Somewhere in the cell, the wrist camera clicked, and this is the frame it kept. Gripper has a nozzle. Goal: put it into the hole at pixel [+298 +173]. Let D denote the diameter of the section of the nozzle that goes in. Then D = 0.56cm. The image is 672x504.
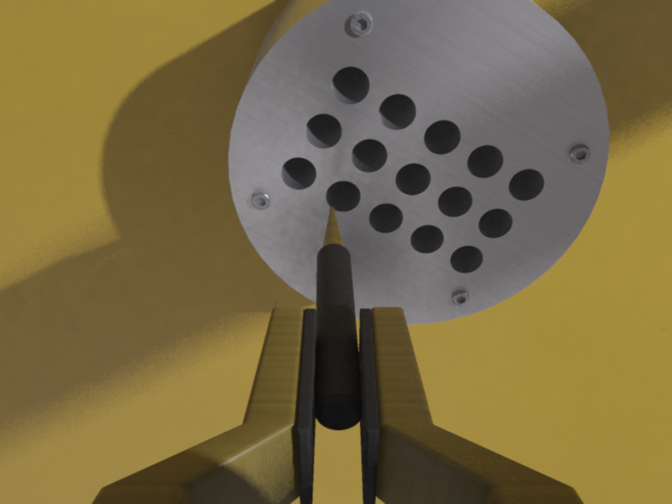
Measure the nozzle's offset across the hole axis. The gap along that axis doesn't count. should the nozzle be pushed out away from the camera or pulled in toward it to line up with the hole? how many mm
pulled in toward the camera, 4.2 mm
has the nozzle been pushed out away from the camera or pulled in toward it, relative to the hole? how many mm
pushed out away from the camera, 4.2 mm
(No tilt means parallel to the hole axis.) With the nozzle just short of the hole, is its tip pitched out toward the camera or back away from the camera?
Back away from the camera
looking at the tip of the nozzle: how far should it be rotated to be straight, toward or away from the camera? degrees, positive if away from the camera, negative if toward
-4°
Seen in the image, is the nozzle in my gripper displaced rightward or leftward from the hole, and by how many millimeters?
Rightward, 9.4 mm
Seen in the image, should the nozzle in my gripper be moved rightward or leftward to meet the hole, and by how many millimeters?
Leftward, 9.4 mm
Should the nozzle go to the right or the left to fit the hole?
It should go to the left.
